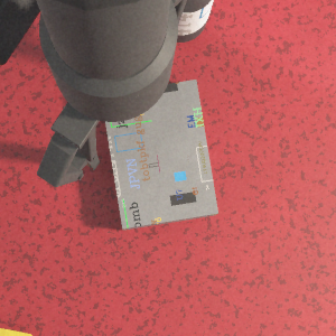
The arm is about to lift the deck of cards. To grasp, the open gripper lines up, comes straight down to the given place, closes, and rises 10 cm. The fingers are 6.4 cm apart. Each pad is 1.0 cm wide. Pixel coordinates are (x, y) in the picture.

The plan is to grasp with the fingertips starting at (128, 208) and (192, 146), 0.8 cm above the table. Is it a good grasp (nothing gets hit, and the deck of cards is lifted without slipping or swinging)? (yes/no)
no
